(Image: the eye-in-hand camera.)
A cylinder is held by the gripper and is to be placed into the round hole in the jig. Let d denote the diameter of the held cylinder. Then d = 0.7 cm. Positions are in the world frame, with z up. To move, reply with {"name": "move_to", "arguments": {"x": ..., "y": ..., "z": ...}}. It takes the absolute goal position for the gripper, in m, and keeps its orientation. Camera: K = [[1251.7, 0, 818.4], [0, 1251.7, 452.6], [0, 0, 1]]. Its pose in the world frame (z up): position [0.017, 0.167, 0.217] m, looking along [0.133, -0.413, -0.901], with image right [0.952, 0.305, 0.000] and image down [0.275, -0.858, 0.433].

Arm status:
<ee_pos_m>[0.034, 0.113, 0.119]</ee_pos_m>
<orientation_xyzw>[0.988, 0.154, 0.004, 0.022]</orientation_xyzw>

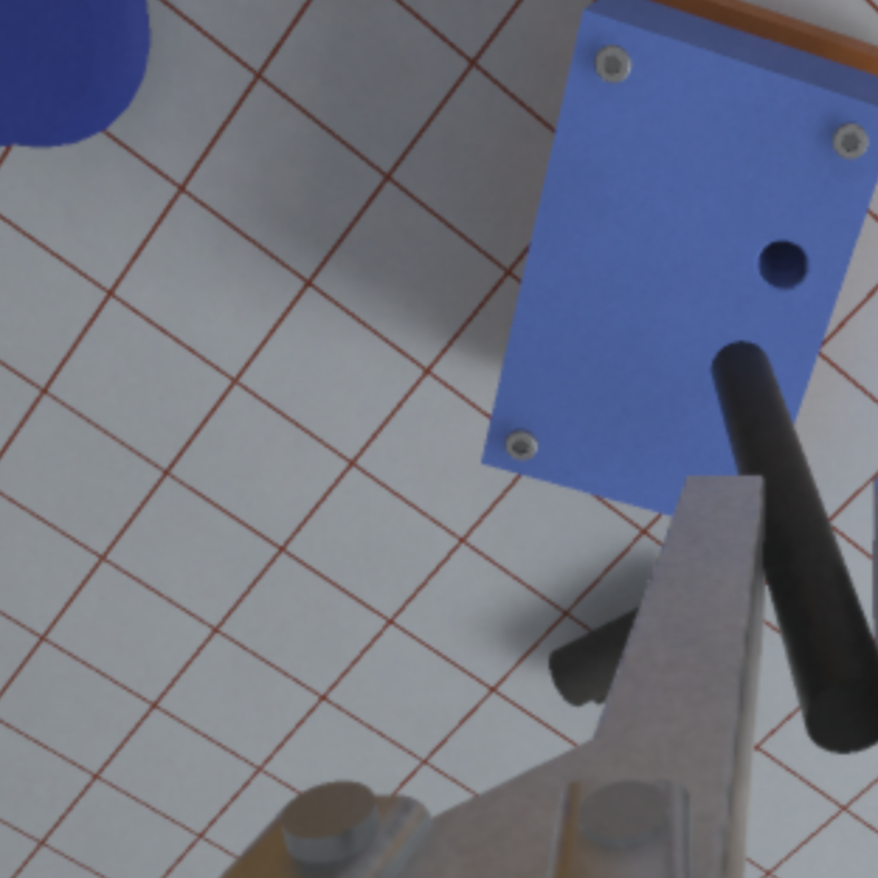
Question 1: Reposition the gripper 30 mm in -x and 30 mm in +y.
{"name": "move_to", "arguments": {"x": 0.004, "y": 0.143, "z": 0.119}}
